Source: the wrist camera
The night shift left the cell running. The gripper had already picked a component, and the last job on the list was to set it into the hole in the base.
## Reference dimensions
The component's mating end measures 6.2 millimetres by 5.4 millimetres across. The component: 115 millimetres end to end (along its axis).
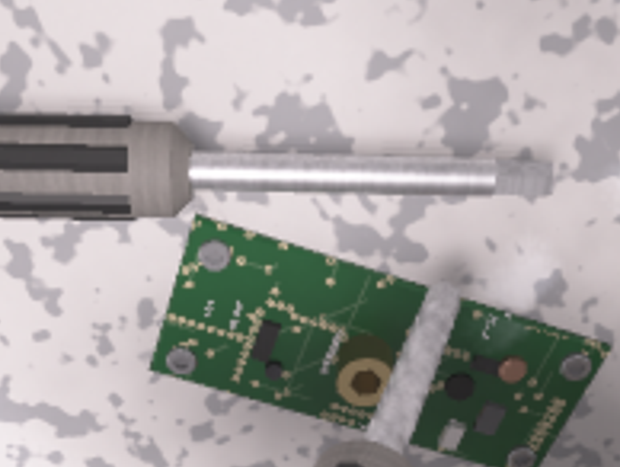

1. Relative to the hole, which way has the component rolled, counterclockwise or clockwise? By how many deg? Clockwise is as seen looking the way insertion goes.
Can't tell exactly from this view: somewhere between 10° counterclockwise and 38° counterclockwise. A closer look or another angle would help.

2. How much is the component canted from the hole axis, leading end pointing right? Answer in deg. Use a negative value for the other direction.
13

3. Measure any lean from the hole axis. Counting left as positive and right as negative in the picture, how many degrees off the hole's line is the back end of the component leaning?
13°

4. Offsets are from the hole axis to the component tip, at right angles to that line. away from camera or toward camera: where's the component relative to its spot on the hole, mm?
toward camera, 22.3 mm

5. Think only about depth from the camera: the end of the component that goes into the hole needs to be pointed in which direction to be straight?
Toward the camera

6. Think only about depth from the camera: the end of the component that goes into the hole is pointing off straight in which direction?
Away from the camera

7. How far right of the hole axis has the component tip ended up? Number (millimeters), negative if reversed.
15.8

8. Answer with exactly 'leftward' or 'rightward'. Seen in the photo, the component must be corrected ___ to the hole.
leftward

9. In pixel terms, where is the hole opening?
(365, 382)

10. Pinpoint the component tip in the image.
(445, 296)

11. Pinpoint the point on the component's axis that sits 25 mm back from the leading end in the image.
(419, 359)

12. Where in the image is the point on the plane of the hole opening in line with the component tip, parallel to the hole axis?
(441, 269)
